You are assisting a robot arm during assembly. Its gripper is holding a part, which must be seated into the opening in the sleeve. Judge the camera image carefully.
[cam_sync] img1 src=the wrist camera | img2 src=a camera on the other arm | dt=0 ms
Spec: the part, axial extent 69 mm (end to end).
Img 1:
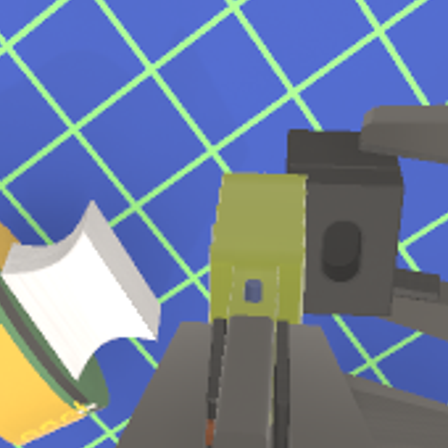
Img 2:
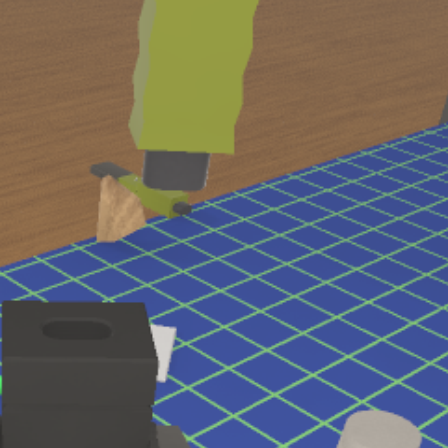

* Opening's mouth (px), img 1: [342, 253]
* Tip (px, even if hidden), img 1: [264, 204]
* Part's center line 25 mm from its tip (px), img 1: [257, 285]
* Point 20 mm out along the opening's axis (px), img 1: [349, 316]
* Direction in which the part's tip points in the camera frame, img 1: [0.05, -0.57, 0.82]
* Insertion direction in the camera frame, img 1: [0.02, -0.59, 0.81]
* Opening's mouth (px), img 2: [77, 328]
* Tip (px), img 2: [173, 184]
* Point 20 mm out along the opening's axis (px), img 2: [85, 174]
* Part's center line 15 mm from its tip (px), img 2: [190, 58]
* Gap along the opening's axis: 1.48 cm
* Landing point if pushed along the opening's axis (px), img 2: [160, 289]
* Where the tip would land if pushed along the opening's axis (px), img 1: [264, 163]

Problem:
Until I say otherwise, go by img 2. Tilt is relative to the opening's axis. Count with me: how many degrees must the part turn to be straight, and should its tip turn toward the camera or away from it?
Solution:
2 degrees, away from the camera.

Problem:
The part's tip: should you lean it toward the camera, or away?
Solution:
away

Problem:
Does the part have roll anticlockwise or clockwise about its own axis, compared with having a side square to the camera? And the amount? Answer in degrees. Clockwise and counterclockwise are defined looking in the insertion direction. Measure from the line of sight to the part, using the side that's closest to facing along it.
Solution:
11 degrees anticlockwise

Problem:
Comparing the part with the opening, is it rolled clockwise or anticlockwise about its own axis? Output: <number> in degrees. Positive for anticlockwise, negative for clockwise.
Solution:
0

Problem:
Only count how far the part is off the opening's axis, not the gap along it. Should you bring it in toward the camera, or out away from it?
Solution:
In toward the camera

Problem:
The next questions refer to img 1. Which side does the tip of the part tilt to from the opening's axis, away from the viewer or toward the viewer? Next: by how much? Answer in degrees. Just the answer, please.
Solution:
1 degree away
